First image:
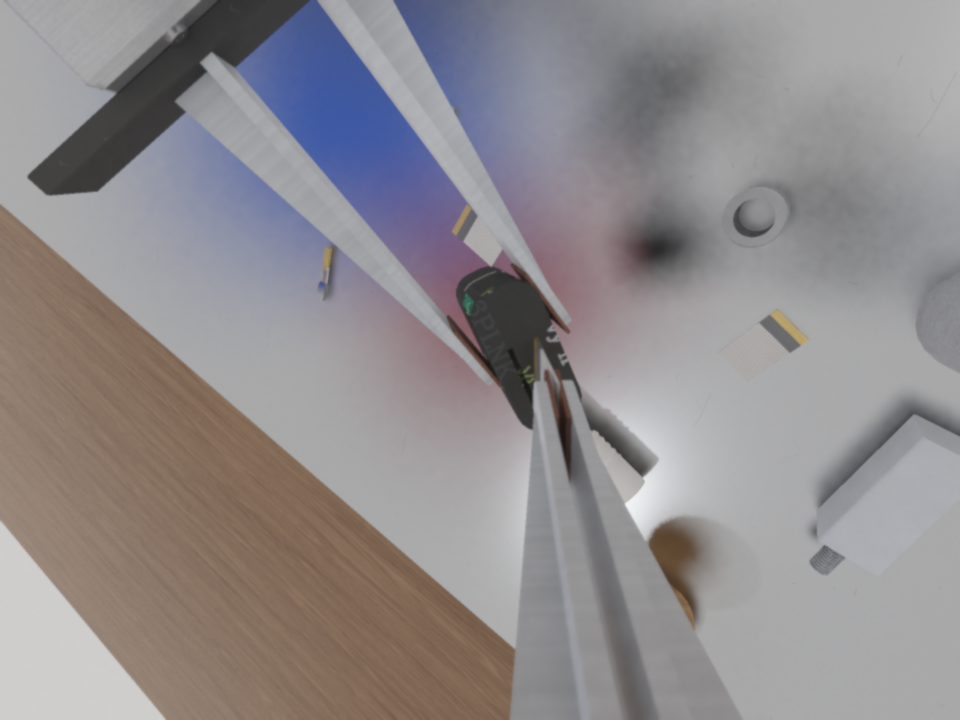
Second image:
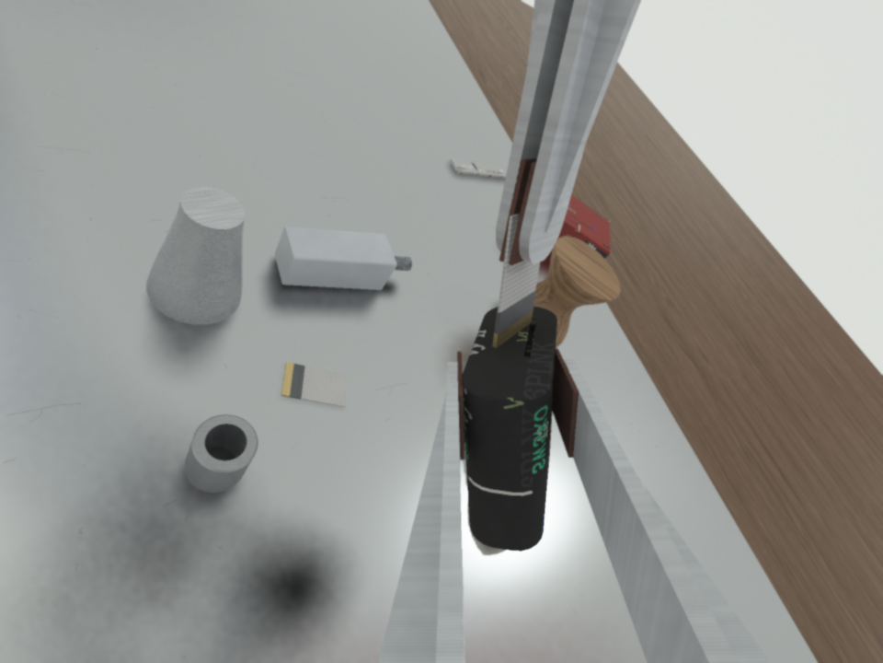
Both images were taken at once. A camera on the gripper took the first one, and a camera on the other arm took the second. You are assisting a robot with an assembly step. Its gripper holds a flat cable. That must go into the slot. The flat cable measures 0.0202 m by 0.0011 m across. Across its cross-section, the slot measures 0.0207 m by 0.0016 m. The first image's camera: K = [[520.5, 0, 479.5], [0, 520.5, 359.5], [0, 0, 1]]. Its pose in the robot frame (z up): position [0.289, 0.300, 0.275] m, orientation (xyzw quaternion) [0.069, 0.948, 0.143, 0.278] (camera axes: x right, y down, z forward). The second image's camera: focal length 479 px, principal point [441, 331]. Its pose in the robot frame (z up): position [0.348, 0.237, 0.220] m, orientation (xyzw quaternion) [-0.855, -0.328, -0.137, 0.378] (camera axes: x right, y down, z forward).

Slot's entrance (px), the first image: [523, 378]
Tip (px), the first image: [536, 369]
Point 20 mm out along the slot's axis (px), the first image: [539, 399]
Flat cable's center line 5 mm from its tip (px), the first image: [539, 375]
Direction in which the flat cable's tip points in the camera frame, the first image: [-0.05, -0.36, 0.93]
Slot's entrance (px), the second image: [530, 336]
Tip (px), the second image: [512, 334]
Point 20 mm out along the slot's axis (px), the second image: [532, 269]
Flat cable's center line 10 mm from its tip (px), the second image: [517, 300]
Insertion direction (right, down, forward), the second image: [0.07, 0.87, 0.49]
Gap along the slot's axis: 1.2 mm
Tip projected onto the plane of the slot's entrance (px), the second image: [512, 337]
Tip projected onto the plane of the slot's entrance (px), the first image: [535, 368]
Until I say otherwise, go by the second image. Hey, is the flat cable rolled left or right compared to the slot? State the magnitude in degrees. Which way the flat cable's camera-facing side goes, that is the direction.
22° left
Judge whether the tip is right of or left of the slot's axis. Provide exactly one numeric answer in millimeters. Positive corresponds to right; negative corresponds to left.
-4.8
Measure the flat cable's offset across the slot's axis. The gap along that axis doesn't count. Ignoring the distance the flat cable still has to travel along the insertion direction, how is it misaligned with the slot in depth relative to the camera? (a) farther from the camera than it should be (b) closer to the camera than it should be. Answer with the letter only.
b
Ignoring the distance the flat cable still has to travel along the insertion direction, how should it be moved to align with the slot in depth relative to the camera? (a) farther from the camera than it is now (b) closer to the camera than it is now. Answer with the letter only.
a
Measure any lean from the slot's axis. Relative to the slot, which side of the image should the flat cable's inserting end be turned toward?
Right
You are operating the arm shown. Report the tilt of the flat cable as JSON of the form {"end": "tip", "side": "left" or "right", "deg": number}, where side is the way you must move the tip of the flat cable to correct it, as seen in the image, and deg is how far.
{"end": "tip", "side": "right", "deg": 7}
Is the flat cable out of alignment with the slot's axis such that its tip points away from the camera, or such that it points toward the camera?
Toward
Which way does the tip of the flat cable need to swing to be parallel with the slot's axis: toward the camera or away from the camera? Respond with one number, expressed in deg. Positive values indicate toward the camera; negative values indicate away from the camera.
-3
